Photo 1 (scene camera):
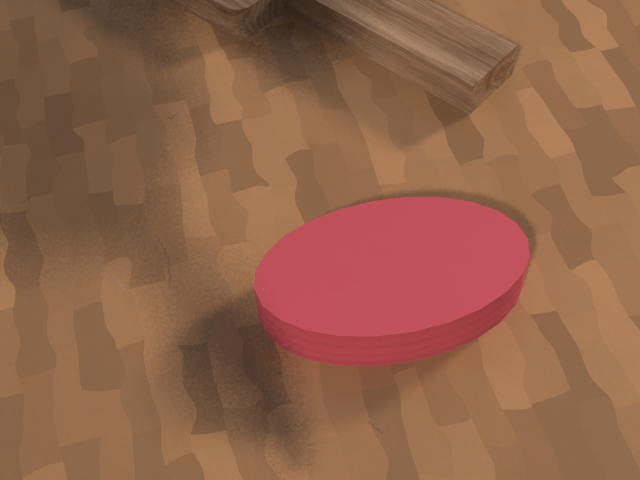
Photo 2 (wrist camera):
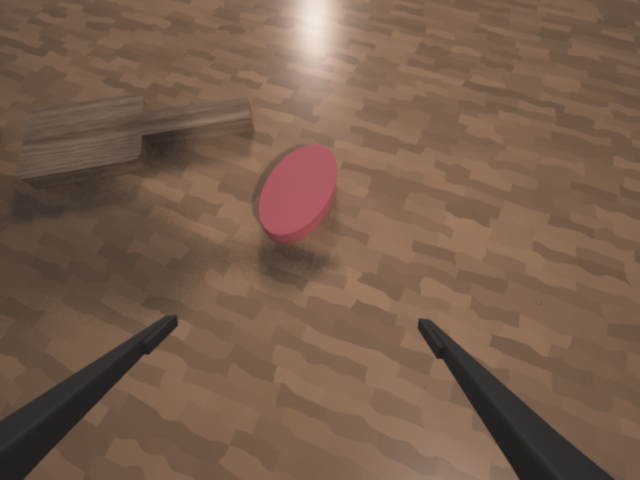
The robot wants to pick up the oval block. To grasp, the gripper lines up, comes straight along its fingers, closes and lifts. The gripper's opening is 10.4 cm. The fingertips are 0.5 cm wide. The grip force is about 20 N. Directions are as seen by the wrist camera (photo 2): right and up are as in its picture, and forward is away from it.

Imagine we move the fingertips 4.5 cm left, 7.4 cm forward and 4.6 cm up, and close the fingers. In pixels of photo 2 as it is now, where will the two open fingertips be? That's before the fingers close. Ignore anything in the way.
(168, 223) and (316, 225)

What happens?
A finger catches its edge, and pushes it aside.

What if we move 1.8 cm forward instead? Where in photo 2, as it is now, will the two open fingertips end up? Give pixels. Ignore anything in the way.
(197, 309) and (404, 312)

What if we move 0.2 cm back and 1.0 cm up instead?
(176, 298) and (419, 301)

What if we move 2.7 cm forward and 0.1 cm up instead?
(203, 303) and (399, 305)

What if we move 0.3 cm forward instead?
(181, 317) and (415, 321)

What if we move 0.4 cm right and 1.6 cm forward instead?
(202, 310) and (413, 313)
